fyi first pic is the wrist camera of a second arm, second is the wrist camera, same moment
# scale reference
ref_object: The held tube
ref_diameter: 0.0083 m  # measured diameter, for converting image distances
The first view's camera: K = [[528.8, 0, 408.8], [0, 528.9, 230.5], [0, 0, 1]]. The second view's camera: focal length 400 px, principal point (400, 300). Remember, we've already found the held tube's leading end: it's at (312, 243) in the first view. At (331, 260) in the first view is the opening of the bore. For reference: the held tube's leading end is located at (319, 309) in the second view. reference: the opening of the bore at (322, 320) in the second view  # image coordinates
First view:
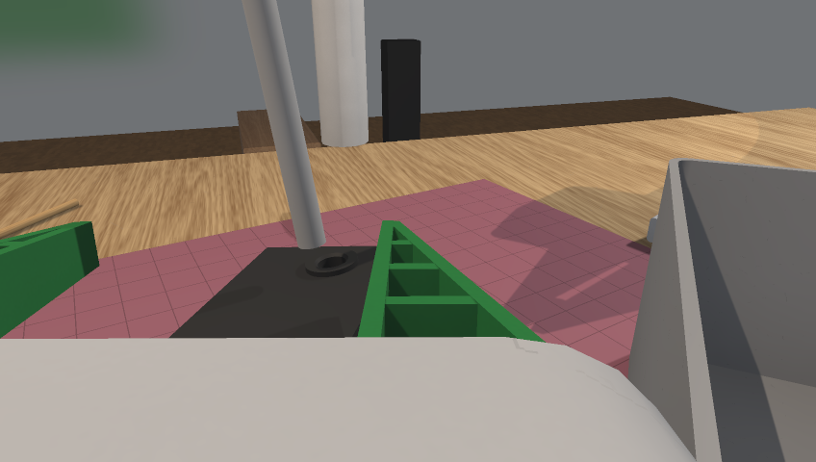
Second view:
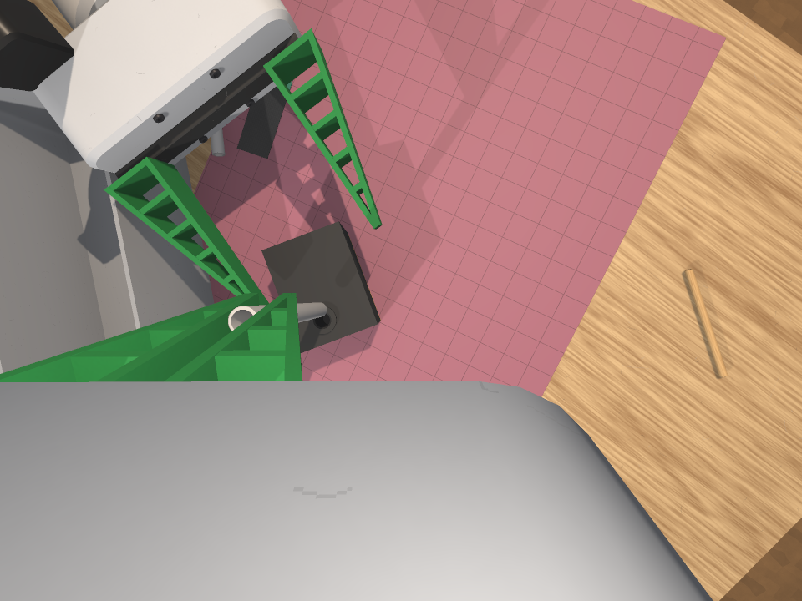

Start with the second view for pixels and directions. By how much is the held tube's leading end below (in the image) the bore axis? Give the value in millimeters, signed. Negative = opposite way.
-6
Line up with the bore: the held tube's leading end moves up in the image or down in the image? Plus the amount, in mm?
6 mm down
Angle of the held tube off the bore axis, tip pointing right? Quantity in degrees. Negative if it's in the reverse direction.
-1
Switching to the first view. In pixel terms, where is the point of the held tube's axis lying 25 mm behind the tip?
(294, 160)
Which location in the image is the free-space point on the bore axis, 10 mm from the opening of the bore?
(325, 230)
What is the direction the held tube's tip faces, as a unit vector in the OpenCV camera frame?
[0.13, 0.92, 0.36]
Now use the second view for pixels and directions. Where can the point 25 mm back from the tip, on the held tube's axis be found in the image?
(310, 311)
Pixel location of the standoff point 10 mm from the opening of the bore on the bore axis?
(318, 321)
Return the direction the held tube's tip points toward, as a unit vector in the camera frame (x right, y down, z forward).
[-0.02, 0.00, 1.00]
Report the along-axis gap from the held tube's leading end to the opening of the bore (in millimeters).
8
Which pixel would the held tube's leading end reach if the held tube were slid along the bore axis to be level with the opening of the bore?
(322, 309)
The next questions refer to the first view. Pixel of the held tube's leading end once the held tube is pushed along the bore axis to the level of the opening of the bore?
(317, 268)
